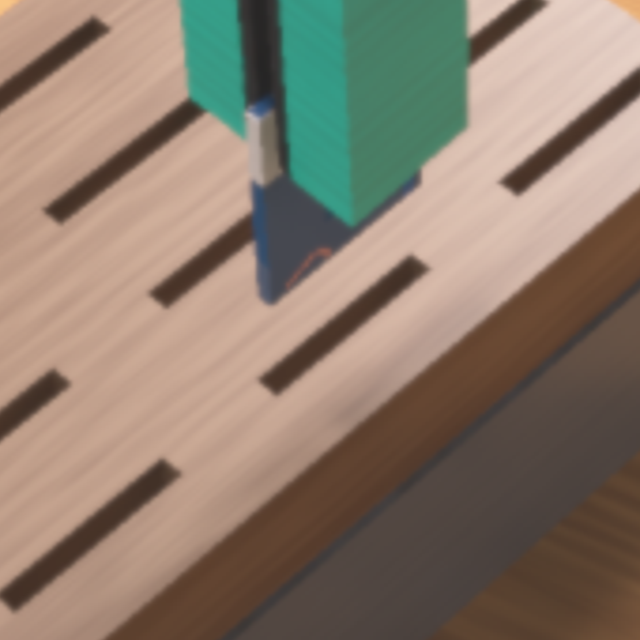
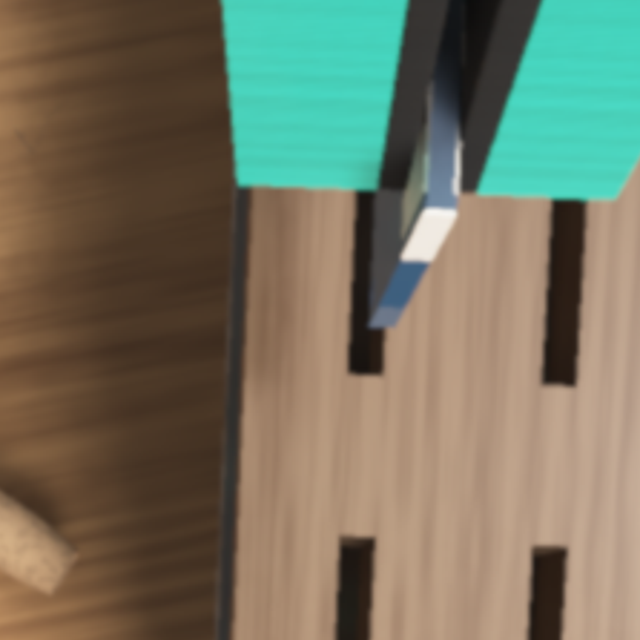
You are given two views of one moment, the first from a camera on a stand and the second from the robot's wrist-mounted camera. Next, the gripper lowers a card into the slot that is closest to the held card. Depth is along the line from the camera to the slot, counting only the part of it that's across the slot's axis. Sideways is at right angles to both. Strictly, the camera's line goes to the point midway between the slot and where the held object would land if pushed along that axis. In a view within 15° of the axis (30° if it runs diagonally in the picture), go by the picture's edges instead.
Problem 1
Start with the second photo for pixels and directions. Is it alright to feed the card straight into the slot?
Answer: Yes. It's lined up and straight, so push it straight in.
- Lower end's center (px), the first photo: (340, 241)
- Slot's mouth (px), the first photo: (344, 323)
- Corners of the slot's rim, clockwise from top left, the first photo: (255, 380), (410, 252), (432, 268), (276, 397)
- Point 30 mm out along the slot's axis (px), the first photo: (337, 153)
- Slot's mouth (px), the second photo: (371, 235)
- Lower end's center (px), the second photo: (388, 178)
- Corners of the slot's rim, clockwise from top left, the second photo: (359, 91), (397, 94), (383, 376), (346, 374)
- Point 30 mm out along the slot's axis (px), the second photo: (418, 123)
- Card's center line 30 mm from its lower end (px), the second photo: (444, 26)
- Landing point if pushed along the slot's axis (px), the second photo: (367, 230)
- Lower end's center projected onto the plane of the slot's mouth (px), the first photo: (344, 327)
